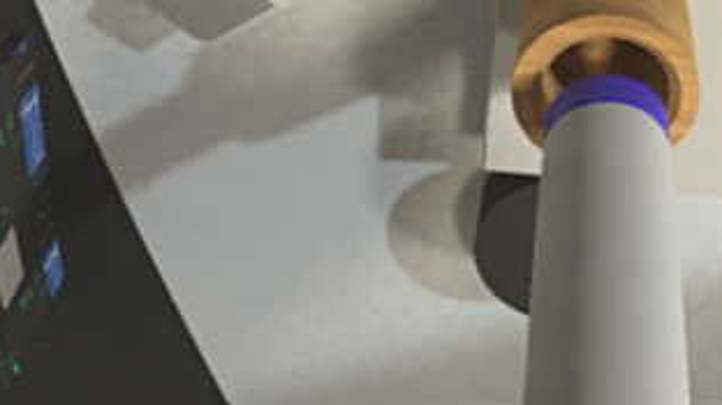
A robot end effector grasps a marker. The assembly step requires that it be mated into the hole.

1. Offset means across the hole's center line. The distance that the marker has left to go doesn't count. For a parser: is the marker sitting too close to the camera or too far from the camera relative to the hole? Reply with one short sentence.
It is too far from the camera.
